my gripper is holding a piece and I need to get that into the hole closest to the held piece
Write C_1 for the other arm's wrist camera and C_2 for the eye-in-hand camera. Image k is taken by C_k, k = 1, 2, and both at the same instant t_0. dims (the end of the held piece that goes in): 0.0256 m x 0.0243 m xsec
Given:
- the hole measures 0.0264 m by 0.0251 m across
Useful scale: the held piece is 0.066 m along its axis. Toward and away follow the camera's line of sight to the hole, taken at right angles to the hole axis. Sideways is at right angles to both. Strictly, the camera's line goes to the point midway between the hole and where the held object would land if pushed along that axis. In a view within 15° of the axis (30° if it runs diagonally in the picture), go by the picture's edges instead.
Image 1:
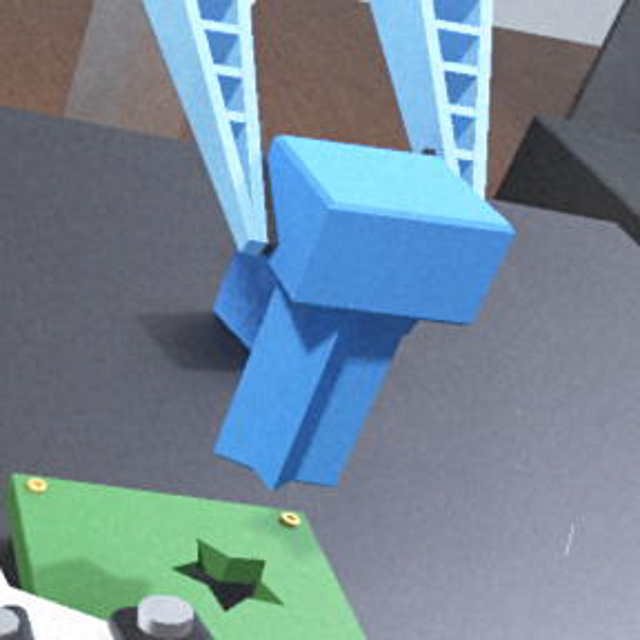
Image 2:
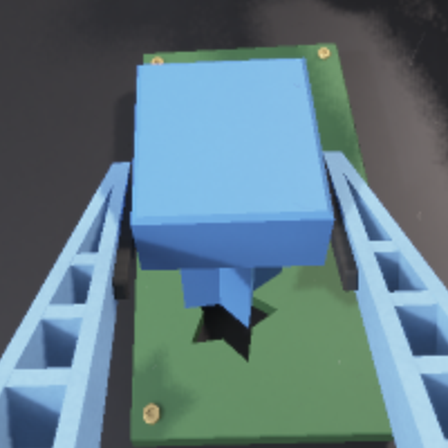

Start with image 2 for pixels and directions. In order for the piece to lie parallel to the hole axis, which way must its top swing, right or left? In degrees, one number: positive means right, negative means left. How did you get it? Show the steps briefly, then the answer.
Tip at [227, 276]
50 mm back along its center line: [226, 174]
If it were straight, that would be at [221, 174]
The difference has a component of 5.0 px right
At about 4.97 px/mm, that's 5.0 / 4.97 = 1.0 mm
Its top leans asin(1.0 / 50) = 1° that way, so its tip points left
Answer: -1

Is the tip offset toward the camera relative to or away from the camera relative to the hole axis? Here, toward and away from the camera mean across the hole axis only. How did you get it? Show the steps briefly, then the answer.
Image 2: tip at [227, 276], hole at [229, 311]
Image 1: tip at [272, 463], hole at [228, 576]
Let g be the gap along the axis, d the offset away from image 2's camera, and s the offset to the right in image 2
s ≈ 0.2 mm
In image 2 it looks 8.0 mm out along the axis: 0.33 g + 0.94 d = 8.0
In image 1 it looks 26.0 mm out along the axis: 0.83 g - 0.49 d - 0.26 s = 26.0
Solving: g = 30.2 mm, d = -2.1 mm
Answer: Toward
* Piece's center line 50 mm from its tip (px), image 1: [358, 254]
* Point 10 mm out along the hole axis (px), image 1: [243, 542]
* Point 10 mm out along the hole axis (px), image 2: [228, 297]
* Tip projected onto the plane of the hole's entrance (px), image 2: [230, 319]
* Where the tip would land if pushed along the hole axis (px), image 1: [225, 570]
